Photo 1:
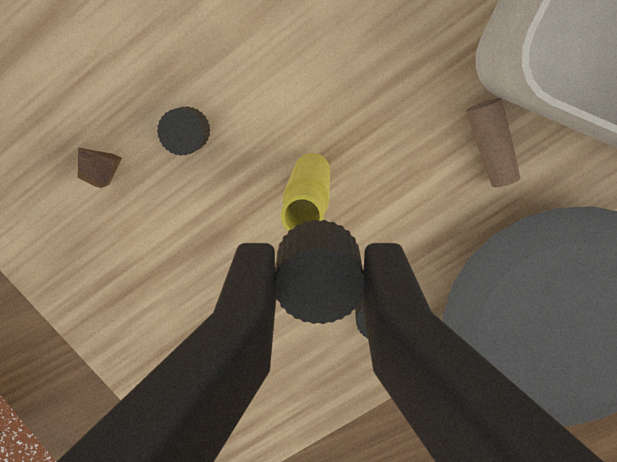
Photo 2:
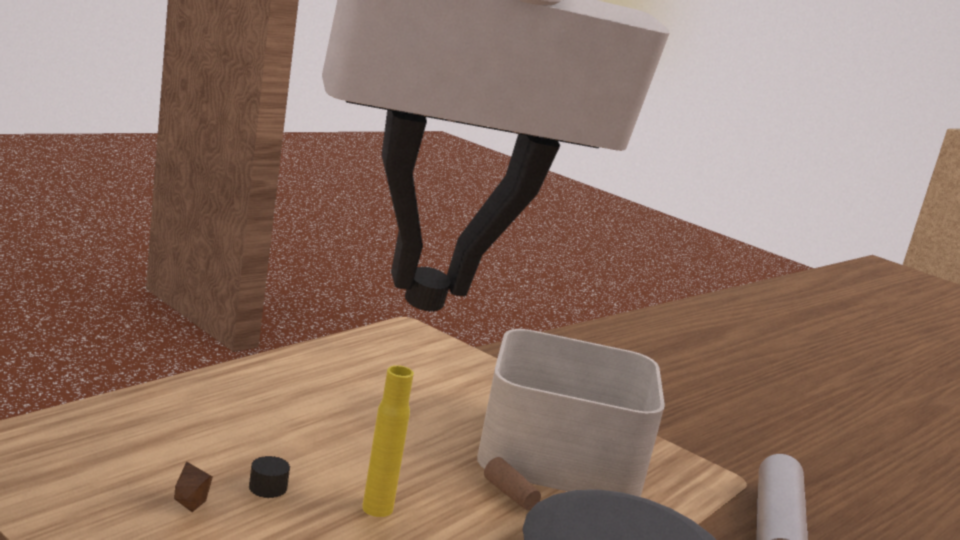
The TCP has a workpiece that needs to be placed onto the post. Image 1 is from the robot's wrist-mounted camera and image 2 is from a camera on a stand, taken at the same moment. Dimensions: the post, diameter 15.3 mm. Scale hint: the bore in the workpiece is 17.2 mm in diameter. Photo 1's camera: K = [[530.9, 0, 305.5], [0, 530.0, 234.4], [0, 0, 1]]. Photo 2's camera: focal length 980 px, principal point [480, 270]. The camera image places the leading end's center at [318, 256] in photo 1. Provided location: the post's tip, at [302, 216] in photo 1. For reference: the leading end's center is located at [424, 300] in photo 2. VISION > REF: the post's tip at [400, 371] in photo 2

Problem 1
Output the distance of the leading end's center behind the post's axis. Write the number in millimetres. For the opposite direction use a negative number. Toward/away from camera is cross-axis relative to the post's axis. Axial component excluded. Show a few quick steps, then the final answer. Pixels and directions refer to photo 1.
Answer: Photo 1: leading end at [318, 256], post at [302, 216]
Photo 2: leading end at [424, 300], post at [400, 371]
Let g be the gap along the axis, d the offset away from photo 1's camera, and s the offset to the right in photo 1
s ≈ 6.8 mm
In photo 1 it looks 9.7 mm out along the axis: 0.27 g + 0.96 d - 0.07 s = 9.7
In photo 2 it looks 40.8 mm out along the axis: 0.91 g - 0.41 d + 0.05 s = 40.8
Solving: g = 43.7 mm, d = -1.7 mm
Final answer: -1.7
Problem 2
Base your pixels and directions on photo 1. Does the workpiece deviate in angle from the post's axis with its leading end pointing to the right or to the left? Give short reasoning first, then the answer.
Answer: Leading end at [318, 256]
10 mm back along its center line: [319, 276]
If it were straight, that would be at [317, 269]
The difference has a component of 3.0 px to the right
At about 3.91 px/mm, that's 3.0 / 3.91 = 0.8 mm
Its rear end leans asin(0.8 / 10) = 5° that way, so its leading end points to the left
Final answer: Left
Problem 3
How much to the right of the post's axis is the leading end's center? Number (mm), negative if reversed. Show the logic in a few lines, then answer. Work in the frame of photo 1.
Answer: Leading end at [318, 256], post at [302, 216]
Gap along the axis ≈ 43.8 mm
Pushed straight on, it lands at [321, 215]
Its miss has a component of 19.3 px to the right
Scale that way ≈ 2.84 px/mm
Offset = 19.3 / 2.84 = 6.8 mm
Final answer: 6.8
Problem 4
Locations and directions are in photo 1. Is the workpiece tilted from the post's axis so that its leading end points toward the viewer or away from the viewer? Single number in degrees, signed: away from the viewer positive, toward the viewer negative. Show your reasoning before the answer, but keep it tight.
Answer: If it were straight, the workpiece would be seen about 19° from end-on
It's seen about 31° from end-on
Its rear end leans 31 - 19 = 12° away from the viewer, so its leading end points toward the viewer
Final answer: -12
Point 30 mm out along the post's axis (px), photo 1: [296, 242]
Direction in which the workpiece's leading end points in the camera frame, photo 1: [0.00, -0.48, 0.88]
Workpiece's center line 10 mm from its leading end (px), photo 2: [428, 285]
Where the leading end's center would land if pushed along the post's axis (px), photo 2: [412, 371]
